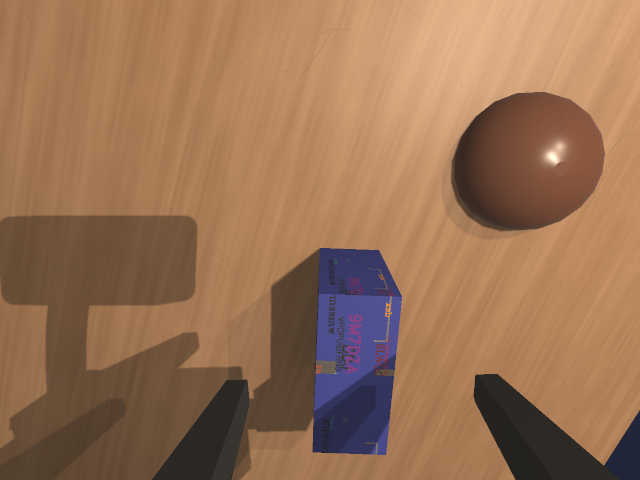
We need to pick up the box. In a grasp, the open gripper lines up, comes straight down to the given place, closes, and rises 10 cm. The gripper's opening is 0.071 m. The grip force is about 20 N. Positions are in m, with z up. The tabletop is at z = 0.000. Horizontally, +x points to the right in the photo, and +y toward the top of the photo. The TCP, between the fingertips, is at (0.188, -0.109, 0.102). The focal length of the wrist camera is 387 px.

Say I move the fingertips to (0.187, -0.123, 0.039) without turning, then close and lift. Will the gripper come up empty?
No.

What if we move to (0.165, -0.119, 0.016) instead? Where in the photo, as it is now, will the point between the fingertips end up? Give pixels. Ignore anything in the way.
(303, 301)

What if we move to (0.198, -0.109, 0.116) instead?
(404, 418)

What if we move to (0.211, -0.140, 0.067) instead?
(406, 398)

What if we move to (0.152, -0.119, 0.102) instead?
(248, 413)

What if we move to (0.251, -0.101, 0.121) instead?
(613, 408)

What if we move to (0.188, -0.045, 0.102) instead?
(367, 181)

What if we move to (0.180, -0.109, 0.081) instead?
(333, 352)
